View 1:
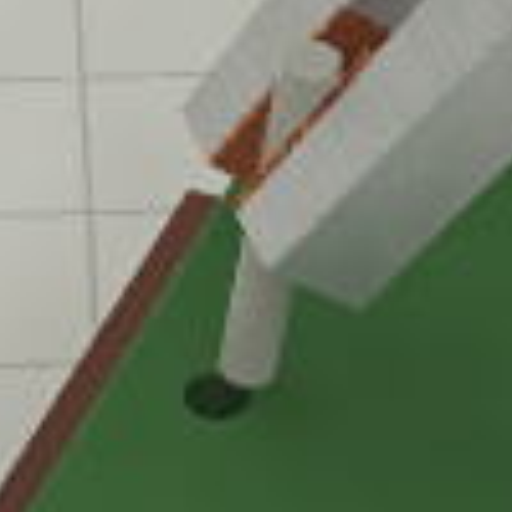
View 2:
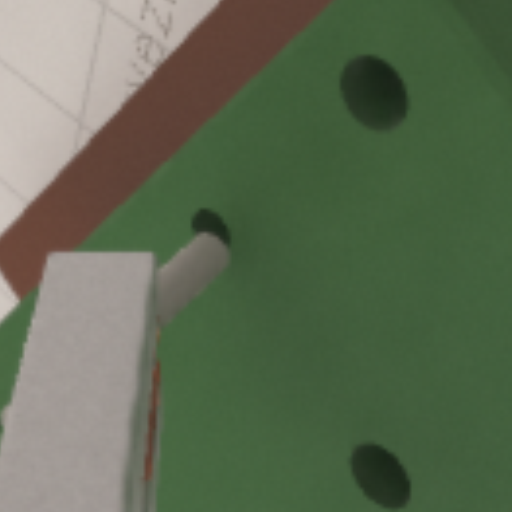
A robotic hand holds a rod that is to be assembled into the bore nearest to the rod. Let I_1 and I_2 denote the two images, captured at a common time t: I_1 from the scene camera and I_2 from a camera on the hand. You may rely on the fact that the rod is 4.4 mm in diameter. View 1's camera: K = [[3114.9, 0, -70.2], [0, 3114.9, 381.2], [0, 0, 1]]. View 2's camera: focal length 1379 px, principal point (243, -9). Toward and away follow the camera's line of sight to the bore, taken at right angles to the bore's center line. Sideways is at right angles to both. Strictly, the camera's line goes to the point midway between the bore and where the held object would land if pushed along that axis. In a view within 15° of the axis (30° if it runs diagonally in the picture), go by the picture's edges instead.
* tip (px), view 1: (245, 370)
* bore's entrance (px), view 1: (217, 395)
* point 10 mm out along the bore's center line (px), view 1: (220, 297)
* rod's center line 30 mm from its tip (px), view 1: (313, 57)
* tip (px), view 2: (213, 250)
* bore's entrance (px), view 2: (211, 232)
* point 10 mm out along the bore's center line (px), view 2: (145, 274)
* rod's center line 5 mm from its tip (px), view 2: (185, 276)
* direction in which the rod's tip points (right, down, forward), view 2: [0.53, -0.36, 0.76]
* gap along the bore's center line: 2.2 mm
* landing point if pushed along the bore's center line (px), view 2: (227, 241)
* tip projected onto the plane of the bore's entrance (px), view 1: (245, 391)

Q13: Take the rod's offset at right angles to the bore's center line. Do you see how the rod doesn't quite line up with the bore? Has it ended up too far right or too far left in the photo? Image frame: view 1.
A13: It's ended up too far right.

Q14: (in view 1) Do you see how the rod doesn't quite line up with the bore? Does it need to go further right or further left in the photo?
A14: It needs to go further left.

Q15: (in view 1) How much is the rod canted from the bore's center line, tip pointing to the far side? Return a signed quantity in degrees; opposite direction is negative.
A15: 0

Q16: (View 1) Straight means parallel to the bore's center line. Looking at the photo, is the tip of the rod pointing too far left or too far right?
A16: It's pointing too far left.

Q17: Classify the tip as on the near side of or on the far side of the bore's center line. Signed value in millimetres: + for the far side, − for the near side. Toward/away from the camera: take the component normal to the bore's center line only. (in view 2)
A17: -1.4

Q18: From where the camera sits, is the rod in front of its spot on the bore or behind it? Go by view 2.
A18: in front
